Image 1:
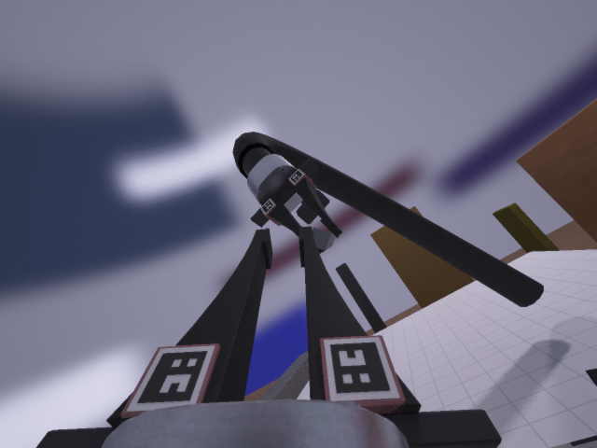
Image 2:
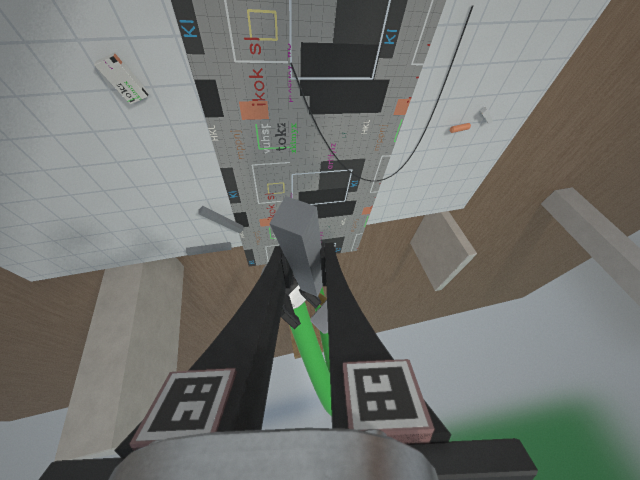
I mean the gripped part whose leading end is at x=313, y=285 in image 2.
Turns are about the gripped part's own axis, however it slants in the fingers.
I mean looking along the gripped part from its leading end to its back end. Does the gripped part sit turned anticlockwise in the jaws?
yes
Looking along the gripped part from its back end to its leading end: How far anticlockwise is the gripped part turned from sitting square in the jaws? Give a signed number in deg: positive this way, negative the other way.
-26.5
